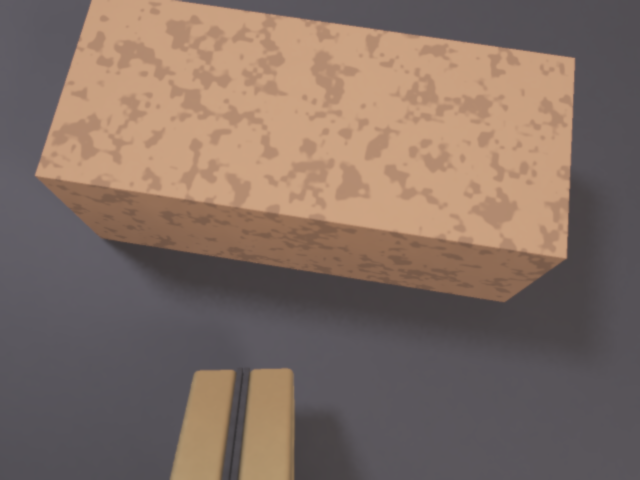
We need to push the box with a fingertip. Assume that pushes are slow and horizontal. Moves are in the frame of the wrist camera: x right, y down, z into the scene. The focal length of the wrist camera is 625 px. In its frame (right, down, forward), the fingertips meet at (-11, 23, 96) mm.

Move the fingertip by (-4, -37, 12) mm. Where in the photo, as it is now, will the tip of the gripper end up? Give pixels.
(230, 157)

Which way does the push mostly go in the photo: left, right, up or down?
up

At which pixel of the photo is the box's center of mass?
(314, 156)

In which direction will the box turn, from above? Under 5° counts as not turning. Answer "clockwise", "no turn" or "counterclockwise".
clockwise

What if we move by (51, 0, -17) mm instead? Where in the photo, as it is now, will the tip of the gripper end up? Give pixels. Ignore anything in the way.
(633, 423)

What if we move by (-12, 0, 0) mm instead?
(169, 390)

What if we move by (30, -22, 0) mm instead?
(441, 243)
